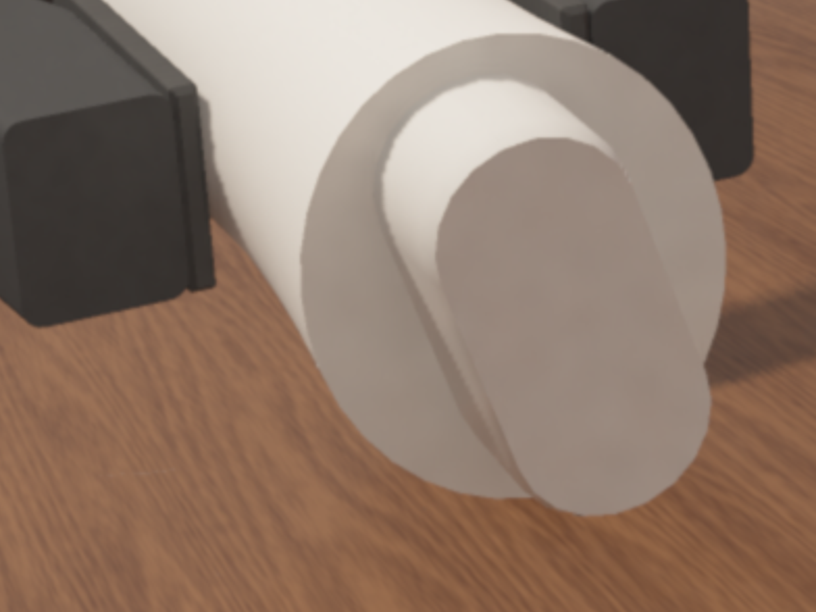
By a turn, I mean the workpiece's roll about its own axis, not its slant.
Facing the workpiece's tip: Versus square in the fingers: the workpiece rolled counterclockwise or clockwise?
counterclockwise

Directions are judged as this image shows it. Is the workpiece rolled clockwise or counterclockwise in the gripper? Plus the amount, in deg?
counterclockwise, 18°

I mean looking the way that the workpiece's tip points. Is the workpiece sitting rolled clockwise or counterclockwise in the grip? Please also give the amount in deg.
clockwise, 18°
